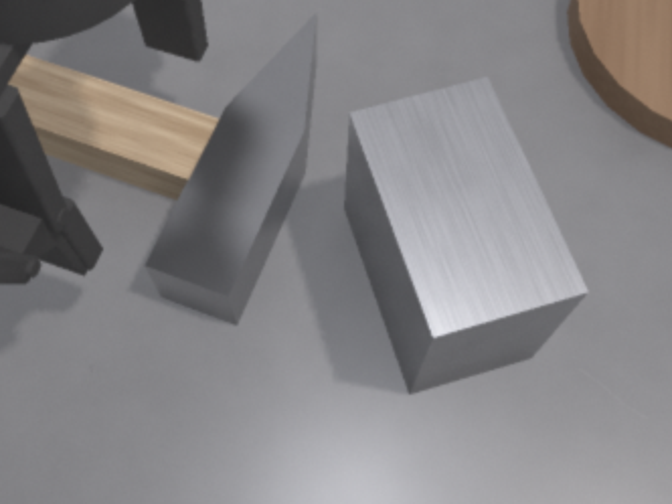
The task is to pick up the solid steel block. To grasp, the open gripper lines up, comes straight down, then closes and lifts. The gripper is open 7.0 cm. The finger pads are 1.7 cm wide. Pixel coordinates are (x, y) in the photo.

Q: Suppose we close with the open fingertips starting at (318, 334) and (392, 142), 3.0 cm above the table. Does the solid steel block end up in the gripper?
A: No.
